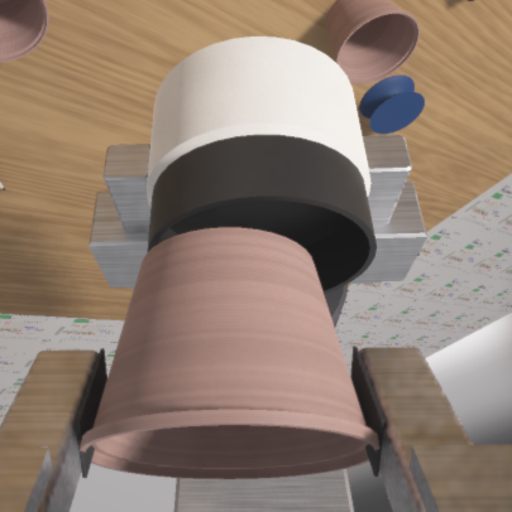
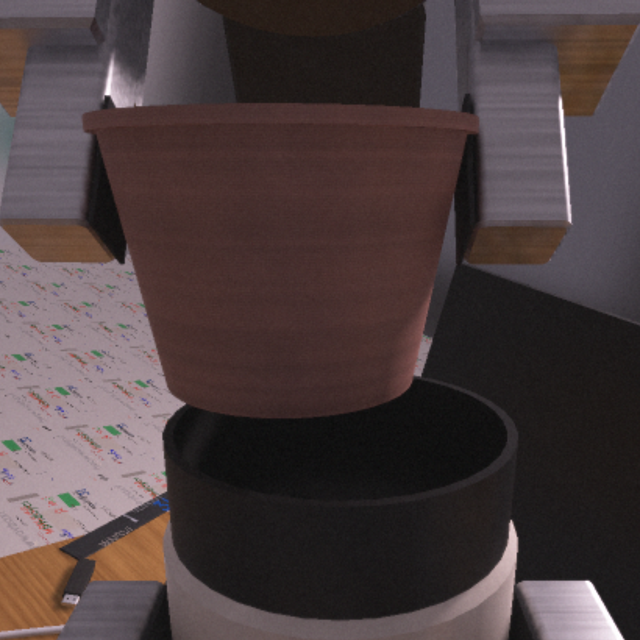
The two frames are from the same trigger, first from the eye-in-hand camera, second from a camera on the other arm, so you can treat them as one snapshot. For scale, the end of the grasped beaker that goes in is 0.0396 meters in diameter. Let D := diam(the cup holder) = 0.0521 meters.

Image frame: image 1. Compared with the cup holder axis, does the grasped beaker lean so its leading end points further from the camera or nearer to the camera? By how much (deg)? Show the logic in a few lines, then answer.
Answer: If it were straight, the grasped beaker would be seen about 64° from end-on
It's seen about 63° from end-on
Its back end leans 64 - 63 = 1° nearer to the camera, so its leading end points further from the camera
Answer: 1° further
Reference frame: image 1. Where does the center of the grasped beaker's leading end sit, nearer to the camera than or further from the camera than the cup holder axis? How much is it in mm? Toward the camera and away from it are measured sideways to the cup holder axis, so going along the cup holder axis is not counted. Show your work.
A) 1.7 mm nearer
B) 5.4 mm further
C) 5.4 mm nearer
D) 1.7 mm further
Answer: Image 1: leading end at [227, 272], cup holder at [260, 259]
Image 2: leading end at [291, 375], cup holder at [340, 421]
Let g be the gap along the axis, d the offset away from image 1's camera, and s the offset to the right in image 1
s ≈ -8.1 mm
In image 1 it looks 2.7 mm out along the axis: 0.89 g + 0.46 d + 0.02 s = 2.7
In image 2 it looks 7.6 mm out along the axis: 0.93 g - 0.37 d = 7.6
Solving: g = 6.0 mm, d = -5.4 mm
Answer: C
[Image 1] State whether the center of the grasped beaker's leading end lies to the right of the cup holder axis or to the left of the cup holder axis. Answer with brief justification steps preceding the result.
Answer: Leading end at [227, 272], cup holder at [260, 259]
Gap along the axis ≈ 6.0 mm
Pushed straight in, it lands at [226, 250]
Its miss has a component of 33.5 px to the left
Scale that way ≈ 4.16 px/mm
Offset = 33.5 / 4.16 = 8.1 mm
Answer: Left
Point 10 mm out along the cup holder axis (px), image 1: [262, 297]
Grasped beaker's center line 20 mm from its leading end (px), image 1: [228, 358]
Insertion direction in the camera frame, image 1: [0.00, -0.82, 0.57]
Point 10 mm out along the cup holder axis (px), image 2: [340, 361]
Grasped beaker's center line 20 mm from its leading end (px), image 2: [288, 251]
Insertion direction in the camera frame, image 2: [0.00, 0.94, 0.34]
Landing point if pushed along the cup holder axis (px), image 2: [292, 409]
